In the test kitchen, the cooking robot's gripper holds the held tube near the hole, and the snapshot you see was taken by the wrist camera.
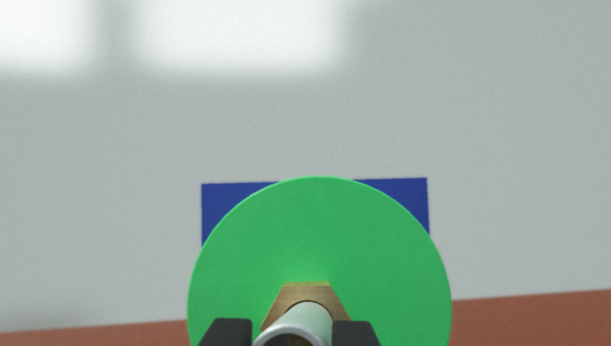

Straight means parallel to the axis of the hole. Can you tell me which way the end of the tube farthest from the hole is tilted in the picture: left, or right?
Left
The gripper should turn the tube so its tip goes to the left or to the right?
So the tip goes to the left.
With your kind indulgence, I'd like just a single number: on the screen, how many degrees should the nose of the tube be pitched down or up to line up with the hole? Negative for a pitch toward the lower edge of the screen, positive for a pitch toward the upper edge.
+6.0°
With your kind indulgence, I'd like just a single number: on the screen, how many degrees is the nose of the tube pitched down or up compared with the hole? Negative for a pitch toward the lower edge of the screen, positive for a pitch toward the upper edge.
-6.0°
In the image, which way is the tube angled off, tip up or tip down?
Tip down
